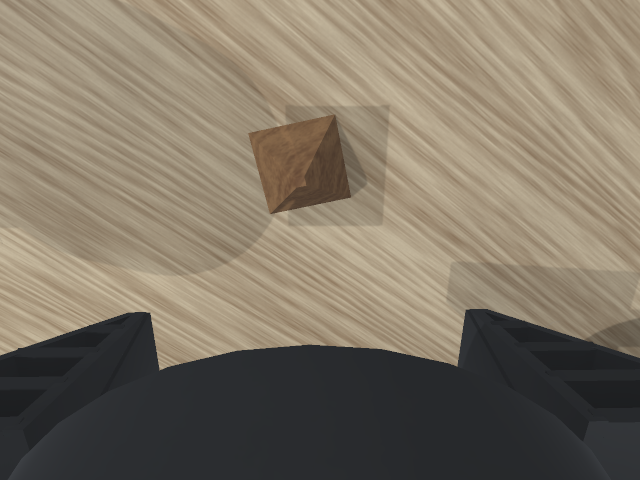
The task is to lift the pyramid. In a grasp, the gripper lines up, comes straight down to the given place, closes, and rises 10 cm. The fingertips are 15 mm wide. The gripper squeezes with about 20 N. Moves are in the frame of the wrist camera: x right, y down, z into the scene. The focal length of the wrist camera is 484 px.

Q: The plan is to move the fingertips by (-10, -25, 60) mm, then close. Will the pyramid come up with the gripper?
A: No.

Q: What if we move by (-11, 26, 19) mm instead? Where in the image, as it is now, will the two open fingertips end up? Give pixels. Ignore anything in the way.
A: (135, 427) and (394, 423)

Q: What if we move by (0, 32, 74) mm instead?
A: (224, 387) and (402, 385)
